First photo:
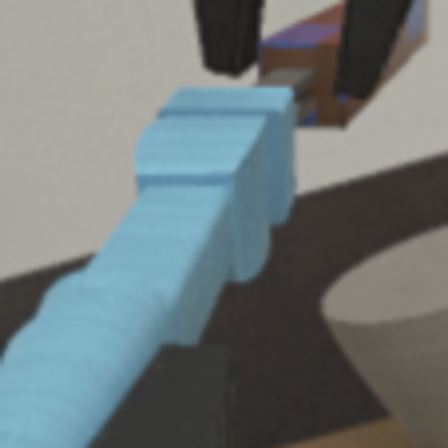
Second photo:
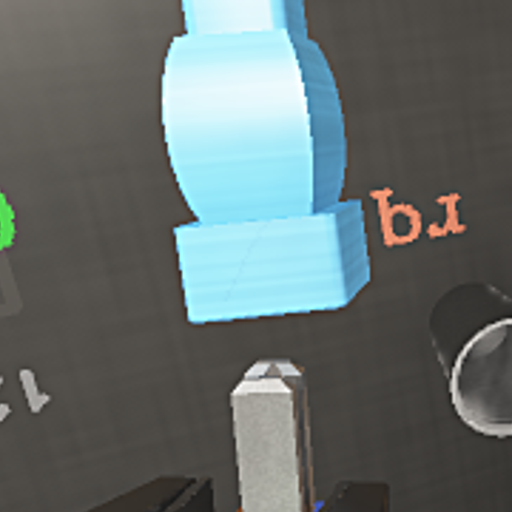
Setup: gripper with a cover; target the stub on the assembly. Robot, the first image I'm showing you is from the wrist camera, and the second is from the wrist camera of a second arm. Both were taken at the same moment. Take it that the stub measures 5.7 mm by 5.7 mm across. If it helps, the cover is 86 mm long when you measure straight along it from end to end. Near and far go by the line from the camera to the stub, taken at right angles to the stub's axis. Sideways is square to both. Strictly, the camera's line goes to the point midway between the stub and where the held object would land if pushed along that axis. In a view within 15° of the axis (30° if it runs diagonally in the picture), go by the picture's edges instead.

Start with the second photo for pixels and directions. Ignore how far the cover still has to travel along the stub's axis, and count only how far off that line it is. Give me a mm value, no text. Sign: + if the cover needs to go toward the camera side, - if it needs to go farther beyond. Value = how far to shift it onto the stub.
2.0
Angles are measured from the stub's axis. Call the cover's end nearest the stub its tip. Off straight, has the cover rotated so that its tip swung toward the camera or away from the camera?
Toward the camera
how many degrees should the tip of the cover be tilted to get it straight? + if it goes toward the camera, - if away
-8°
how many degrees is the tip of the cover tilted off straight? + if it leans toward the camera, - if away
+8°
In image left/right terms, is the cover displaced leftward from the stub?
No
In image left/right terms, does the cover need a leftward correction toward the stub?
Yes
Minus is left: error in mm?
2.4 mm
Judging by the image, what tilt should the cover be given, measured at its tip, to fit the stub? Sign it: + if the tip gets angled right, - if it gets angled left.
-3°
